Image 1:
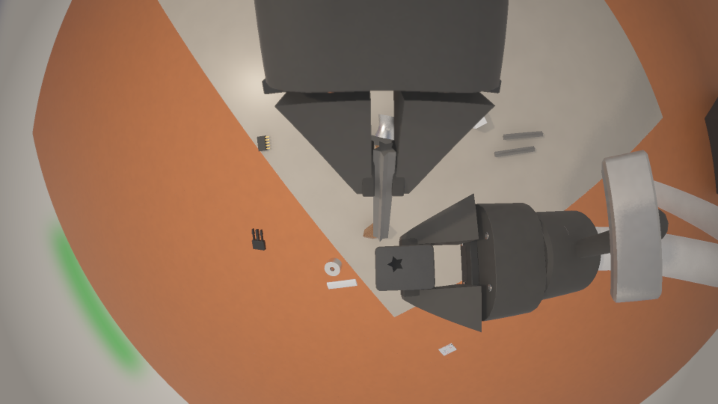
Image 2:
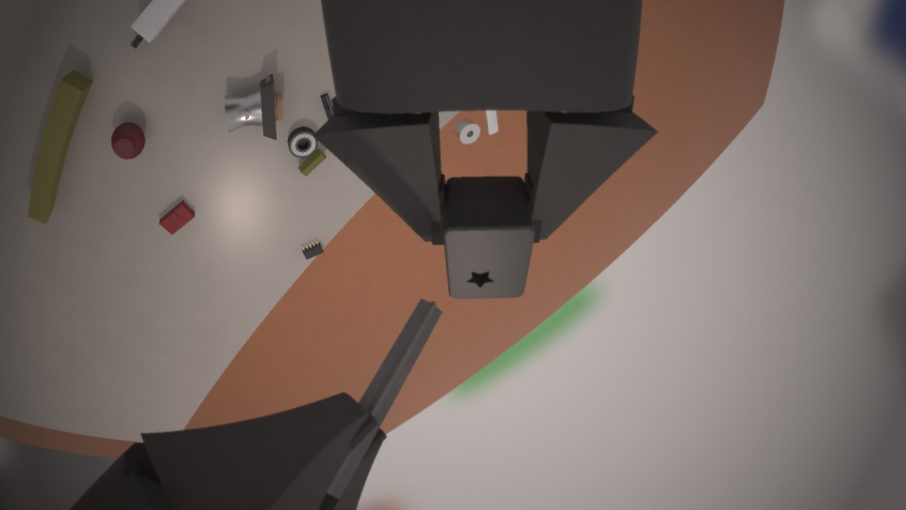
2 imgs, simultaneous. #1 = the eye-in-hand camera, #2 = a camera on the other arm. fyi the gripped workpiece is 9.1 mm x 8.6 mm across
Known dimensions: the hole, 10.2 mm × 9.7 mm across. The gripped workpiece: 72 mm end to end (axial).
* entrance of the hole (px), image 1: (395, 264)
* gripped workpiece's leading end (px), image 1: (380, 235)
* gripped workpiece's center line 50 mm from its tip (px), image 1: (383, 182)
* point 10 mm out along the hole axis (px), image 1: (395, 263)
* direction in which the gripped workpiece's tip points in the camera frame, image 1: [0.05, 0.57, 0.82]
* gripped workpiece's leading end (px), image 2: (430, 306)
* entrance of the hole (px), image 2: (480, 279)
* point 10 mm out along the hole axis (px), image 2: (481, 303)
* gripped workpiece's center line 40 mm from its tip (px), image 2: (375, 402)
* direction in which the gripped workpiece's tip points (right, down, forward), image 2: [0.38, -0.65, 0.65]
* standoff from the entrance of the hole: 5.7 mm
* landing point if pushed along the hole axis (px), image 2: (431, 293)
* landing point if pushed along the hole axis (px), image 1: (381, 236)

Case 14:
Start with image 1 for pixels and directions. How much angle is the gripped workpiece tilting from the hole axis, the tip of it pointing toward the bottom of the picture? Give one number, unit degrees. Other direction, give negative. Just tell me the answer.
21.3

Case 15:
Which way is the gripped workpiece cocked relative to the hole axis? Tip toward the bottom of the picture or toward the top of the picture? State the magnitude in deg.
down, 21.3°

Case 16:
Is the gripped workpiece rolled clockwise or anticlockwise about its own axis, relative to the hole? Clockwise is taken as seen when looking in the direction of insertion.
anticlockwise

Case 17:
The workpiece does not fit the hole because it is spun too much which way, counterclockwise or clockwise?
counterclockwise

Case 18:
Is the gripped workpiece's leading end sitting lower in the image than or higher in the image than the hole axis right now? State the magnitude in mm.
higher, 17.7 mm

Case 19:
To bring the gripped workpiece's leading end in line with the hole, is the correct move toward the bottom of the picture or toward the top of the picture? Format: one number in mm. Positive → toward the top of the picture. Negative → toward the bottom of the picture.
-17.7
